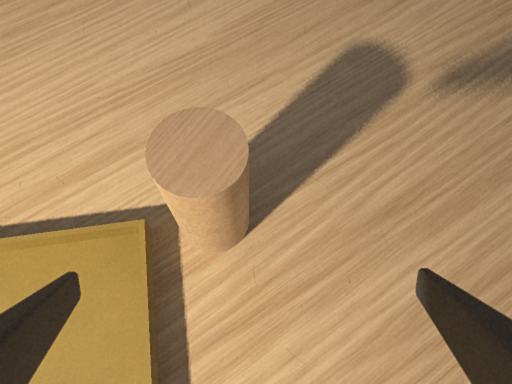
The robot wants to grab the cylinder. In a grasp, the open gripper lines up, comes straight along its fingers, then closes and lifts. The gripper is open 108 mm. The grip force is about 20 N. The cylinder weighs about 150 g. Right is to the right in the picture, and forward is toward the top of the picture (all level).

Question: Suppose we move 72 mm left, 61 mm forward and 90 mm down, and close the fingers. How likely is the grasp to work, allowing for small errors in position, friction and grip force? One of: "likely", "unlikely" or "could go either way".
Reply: unlikely

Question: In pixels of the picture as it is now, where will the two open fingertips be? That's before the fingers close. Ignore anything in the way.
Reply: [34, 203] and [219, 202]

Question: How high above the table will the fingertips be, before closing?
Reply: 75 mm

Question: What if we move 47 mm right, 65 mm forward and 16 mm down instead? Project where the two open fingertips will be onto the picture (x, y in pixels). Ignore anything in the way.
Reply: [233, 133] and [488, 132]

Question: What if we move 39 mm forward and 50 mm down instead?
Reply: [135, 218] and [363, 216]
